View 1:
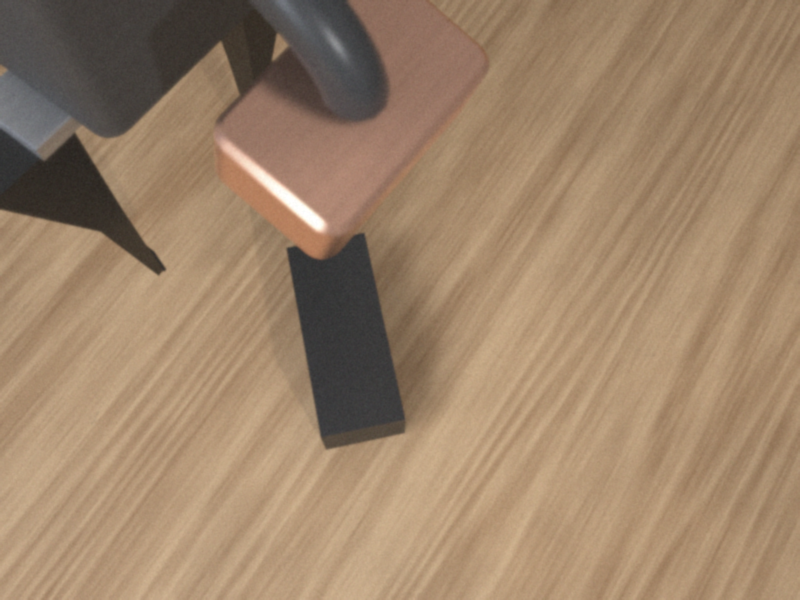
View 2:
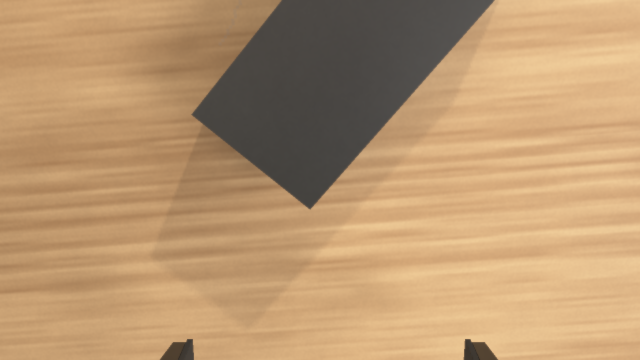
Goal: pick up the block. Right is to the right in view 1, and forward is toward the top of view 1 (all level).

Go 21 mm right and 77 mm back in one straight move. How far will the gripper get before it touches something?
About 41 mm
